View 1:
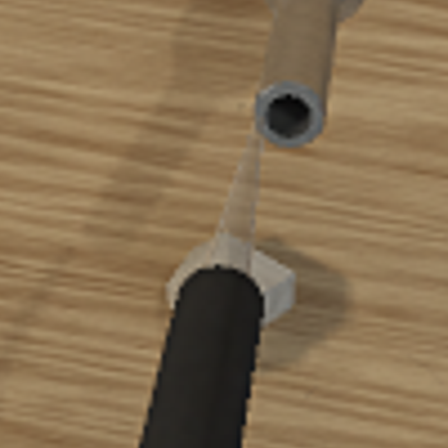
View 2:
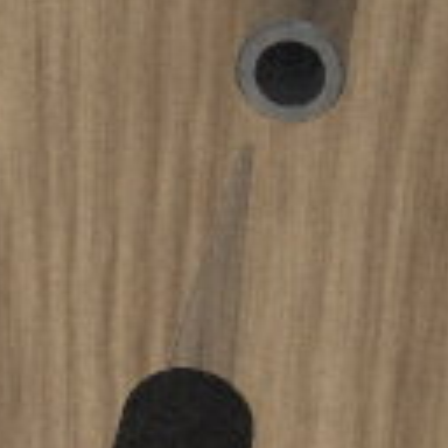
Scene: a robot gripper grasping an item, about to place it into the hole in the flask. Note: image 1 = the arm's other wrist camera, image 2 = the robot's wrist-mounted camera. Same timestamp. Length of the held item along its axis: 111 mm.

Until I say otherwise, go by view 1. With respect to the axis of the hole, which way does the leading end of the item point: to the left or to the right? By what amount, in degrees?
0°
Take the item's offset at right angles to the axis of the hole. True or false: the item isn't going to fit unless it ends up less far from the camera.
False
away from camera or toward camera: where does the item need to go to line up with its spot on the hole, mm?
away from camera, 2.5 mm
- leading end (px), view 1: [259, 119]
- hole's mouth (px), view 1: [288, 116]
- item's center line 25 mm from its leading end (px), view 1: [237, 221]
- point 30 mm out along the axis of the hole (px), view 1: [267, 236]
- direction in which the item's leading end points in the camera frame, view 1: [0.06, -0.51, 0.86]
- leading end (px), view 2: [246, 149]
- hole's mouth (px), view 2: [290, 74]
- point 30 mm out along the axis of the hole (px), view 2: [257, 247]
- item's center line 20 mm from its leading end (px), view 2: [221, 268]
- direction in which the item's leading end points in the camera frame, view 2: [0.06, -0.52, 0.85]
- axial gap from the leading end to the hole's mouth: 7.5 mm
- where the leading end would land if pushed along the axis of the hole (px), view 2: [255, 109]
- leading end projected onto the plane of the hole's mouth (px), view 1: [265, 92]
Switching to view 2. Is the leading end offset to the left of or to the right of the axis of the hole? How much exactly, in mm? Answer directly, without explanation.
2.1 mm left
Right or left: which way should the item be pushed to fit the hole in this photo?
It should be pushed to the right.
